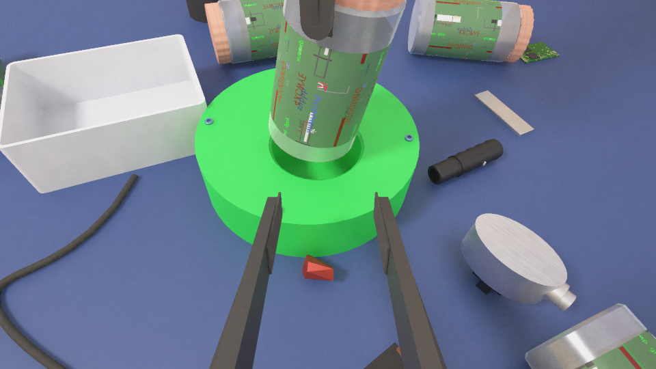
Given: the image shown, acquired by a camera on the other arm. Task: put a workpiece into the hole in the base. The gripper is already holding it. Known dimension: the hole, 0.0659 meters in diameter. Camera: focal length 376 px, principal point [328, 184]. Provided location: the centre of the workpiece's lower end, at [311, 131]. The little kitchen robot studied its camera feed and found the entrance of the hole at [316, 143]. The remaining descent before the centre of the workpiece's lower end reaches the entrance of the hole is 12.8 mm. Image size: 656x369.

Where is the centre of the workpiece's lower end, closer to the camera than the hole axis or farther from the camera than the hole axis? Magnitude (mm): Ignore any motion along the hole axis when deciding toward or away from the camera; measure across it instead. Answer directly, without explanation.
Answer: closer, 1 mm
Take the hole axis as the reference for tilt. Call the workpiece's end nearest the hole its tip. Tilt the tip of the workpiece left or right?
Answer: Right
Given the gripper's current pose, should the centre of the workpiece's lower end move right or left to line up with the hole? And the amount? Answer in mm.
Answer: right, 4 mm
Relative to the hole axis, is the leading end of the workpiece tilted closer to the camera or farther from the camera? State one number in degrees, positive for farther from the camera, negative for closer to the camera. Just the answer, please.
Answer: 0
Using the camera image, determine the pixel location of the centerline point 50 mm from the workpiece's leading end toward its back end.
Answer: [326, 71]
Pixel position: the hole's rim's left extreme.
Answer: [271, 141]
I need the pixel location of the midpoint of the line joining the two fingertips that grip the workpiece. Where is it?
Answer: [339, 4]
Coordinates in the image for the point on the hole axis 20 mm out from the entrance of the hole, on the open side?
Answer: [317, 122]
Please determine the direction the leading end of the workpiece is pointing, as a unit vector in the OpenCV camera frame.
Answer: [-0.21, 0.61, 0.76]
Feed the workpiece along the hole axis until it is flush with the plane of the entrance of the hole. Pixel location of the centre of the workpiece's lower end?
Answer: [311, 144]
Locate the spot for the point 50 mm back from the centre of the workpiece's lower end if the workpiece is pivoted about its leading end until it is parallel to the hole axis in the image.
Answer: [312, 70]
